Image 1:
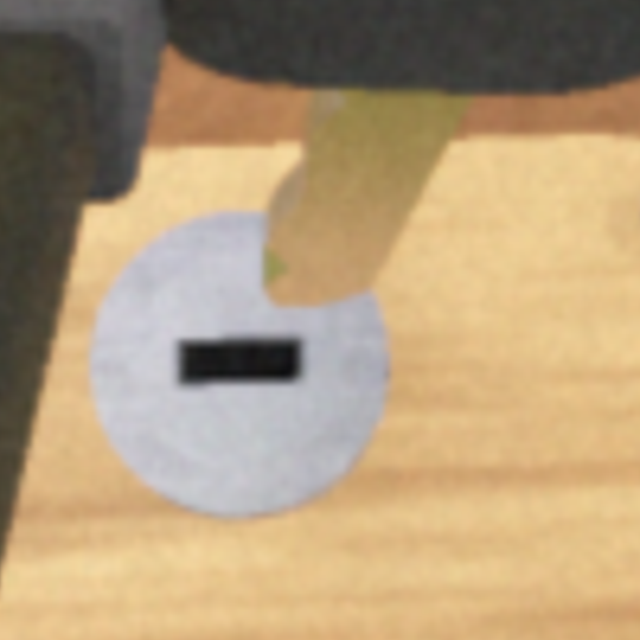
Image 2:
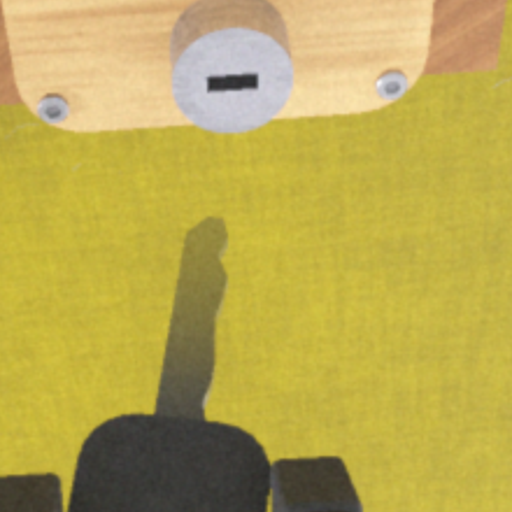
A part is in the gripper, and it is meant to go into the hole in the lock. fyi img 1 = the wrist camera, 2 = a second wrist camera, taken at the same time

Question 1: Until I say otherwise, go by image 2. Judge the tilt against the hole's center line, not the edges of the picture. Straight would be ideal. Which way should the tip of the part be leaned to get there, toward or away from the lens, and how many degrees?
Away from the lens, 14°

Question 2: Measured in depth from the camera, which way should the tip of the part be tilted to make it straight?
Away from the camera

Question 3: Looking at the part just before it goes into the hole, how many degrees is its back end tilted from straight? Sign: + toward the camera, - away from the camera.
-14°

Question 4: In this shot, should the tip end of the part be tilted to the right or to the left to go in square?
It should be tilted to the left.

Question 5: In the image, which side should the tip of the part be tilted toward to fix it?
Left

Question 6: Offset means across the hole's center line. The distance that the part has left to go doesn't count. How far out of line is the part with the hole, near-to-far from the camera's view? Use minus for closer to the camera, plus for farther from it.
+1.4 mm

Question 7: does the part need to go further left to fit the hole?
no

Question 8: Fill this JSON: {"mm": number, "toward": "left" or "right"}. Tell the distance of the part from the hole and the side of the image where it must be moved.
{"mm": 4.2, "toward": "right"}

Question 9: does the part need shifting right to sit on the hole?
yes
